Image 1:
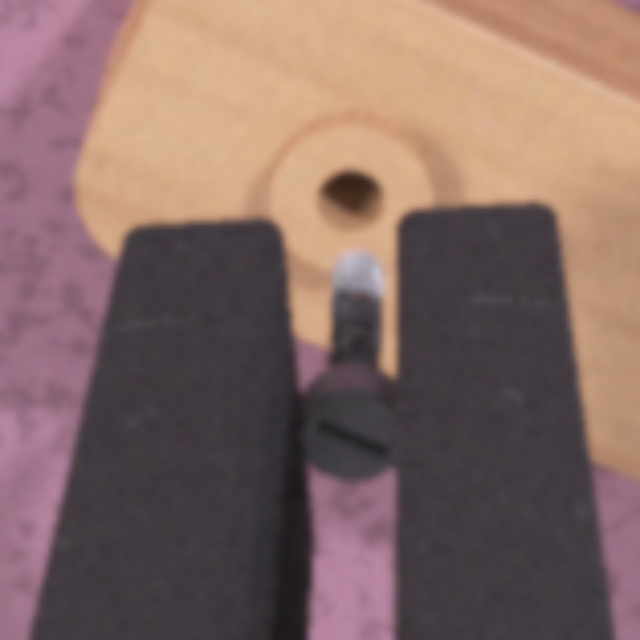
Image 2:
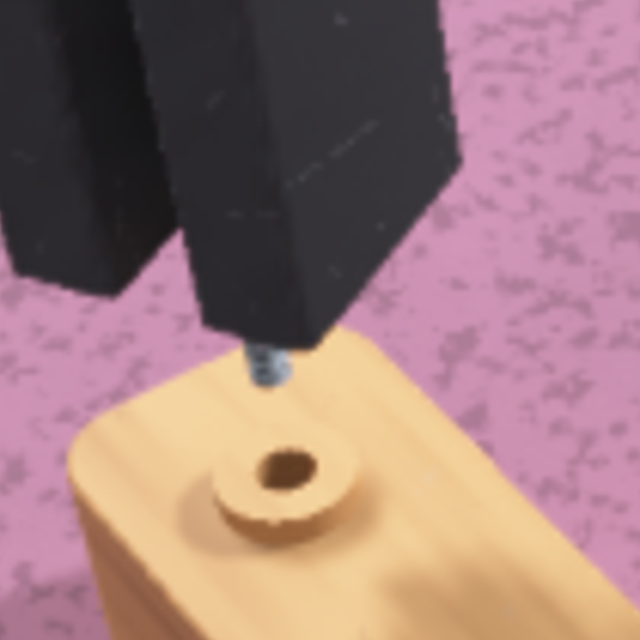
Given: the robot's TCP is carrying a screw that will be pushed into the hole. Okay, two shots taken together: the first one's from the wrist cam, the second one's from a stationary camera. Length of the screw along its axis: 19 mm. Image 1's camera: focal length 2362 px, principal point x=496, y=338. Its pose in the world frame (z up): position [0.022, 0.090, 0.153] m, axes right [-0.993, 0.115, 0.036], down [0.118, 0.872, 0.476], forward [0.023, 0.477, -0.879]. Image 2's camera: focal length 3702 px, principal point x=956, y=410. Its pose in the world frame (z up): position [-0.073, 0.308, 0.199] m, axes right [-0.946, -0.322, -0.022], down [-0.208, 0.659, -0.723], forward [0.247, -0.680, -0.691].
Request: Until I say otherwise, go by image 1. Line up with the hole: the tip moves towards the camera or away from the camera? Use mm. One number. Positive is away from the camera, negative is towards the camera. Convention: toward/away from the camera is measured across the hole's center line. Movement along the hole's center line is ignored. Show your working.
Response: Image 1: tip at x=357, y=272, hole at x=351, y=201
Image 2: tip at x=270, y=375, hole at x=285, y=469
Let g be the gap along the axis, d the offset away from image 1's camera, and s the offset to the right in image 1
s ≈ 0.6 mm
In image 1 it looks 4.1 mm out along the axis: 0.42 g + 0.91 d = 4.1
In image 2 it looks 6.5 mm out along the axis: 0.73 g - 0.49 d - 0.48 s = 6.5
Solving: g = 9.4 mm, d = 0.2 mm
Answer: -0.2
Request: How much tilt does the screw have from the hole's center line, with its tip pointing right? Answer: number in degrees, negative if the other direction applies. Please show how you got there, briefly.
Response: Tip at x=357, y=272
10 mm back along its center line: x=355, y=354
If it were straight, that would be at x=355, y=354
The difference has a component of 0.5 px right
At about 18.28 px/mm, that's 0.5 / 18.28 = 0.0 mm
Its rear end leans asin(0.0 / 10) = 0° that way
Answer: 0
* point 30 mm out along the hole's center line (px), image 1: x=340, y=452
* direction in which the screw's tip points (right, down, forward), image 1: [-0.04, -0.48, 0.88]
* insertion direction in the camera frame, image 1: [-0.04, -0.48, 0.88]
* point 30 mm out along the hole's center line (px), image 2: x=216, y=137
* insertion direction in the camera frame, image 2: [0.02, 0.72, 0.69]
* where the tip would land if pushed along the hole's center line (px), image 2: x=291, y=473
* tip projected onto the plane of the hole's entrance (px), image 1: x=360, y=203
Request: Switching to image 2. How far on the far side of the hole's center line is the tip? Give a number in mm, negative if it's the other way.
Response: -0.5
